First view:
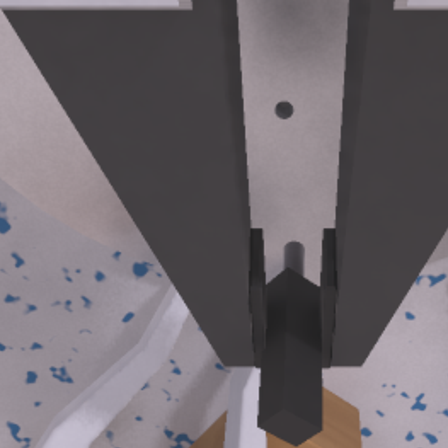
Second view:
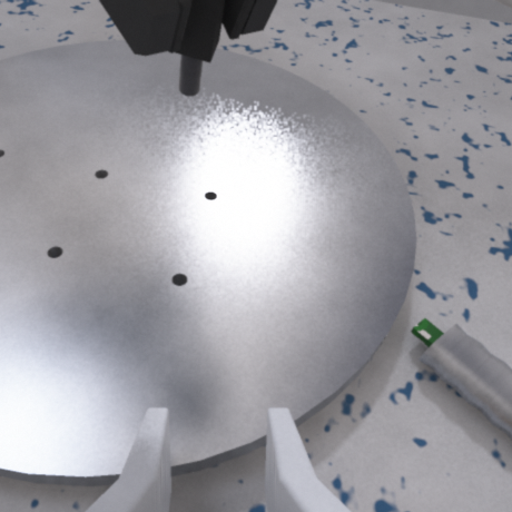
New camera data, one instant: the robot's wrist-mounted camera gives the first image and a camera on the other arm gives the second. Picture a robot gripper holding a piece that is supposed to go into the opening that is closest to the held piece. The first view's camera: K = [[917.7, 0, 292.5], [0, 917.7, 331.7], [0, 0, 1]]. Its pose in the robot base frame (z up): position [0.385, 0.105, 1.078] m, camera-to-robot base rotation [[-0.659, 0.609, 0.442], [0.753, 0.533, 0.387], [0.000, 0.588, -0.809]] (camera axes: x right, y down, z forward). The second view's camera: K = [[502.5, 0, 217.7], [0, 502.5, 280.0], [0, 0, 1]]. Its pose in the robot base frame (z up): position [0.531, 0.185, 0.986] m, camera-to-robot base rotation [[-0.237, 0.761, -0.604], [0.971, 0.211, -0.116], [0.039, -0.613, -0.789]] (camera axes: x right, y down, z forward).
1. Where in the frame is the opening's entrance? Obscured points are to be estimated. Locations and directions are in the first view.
(284, 110)
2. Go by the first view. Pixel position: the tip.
(294, 248)
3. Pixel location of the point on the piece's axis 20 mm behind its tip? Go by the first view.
(292, 331)
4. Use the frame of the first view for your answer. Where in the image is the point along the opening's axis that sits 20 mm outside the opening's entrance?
(283, 146)
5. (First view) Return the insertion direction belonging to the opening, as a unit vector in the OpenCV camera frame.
[0.00, -0.59, 0.81]
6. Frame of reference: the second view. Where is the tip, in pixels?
(189, 89)
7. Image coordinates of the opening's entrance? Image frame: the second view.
(179, 279)
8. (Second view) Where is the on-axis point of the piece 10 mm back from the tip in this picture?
(193, 42)
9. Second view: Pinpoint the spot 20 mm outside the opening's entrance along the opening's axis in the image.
(177, 229)
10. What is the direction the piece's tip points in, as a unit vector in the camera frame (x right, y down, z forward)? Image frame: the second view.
[-0.12, 0.44, 0.89]
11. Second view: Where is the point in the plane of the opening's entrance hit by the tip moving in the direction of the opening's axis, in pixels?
(190, 282)
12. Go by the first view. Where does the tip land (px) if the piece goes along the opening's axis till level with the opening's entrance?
(293, 119)
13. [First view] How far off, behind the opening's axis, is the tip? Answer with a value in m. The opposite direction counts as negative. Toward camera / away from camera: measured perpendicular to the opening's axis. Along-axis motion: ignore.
0.0022
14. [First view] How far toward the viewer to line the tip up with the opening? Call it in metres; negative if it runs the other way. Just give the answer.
0.0022
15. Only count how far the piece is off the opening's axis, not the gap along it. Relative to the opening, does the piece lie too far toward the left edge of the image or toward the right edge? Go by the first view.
It lies too far toward the right edge.
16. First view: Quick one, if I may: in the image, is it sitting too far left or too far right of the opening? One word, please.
right
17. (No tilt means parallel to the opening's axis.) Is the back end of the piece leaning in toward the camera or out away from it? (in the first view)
away
